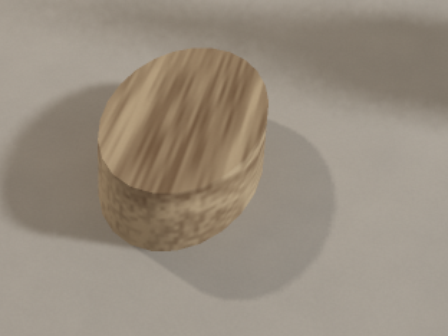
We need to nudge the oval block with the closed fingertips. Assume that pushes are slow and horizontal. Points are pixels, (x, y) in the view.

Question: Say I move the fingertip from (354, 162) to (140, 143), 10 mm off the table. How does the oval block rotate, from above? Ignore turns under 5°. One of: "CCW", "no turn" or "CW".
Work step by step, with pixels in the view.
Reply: In the view, it goes mostly left.
The center of mass is at (185, 137). Projected to the push's height, it's at (185, 128).
The push's line passes below the center of mass.
Pushing left, below the center of mass, turns it clockwise.
Answer: CW
